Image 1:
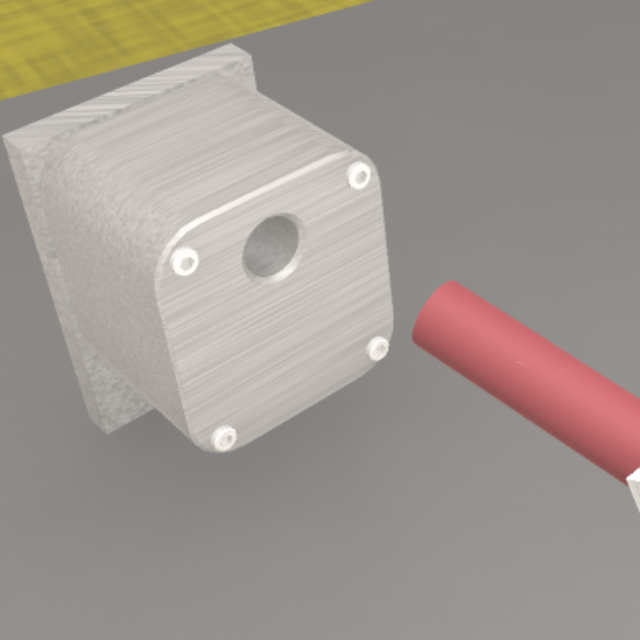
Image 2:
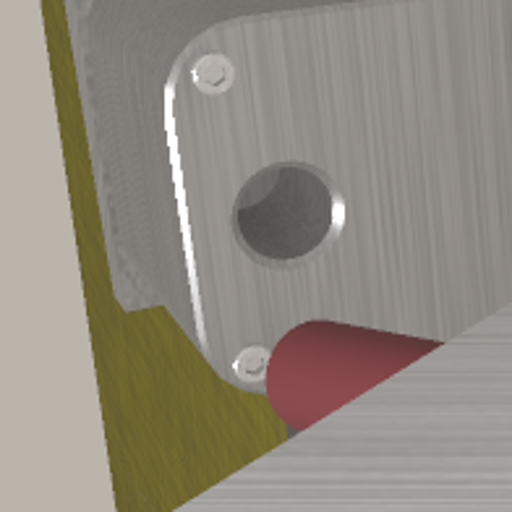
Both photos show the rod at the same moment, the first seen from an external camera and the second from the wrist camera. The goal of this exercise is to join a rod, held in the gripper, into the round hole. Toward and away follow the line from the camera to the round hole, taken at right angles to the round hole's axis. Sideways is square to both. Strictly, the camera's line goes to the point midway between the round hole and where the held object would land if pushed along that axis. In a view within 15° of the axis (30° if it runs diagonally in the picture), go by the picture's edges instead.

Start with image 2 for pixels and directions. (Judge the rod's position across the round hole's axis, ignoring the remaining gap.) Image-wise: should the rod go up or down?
Up
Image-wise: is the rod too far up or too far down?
Too far down
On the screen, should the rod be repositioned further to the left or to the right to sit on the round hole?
It should be repositioned further to the right.
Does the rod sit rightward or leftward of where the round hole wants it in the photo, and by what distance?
Leftward, 10.8 mm
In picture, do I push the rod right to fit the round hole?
Yes
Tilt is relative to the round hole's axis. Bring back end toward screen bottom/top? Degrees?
Toward screen bottom, 11°
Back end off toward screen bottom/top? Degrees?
Toward screen top, 11°
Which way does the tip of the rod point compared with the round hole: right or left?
Left
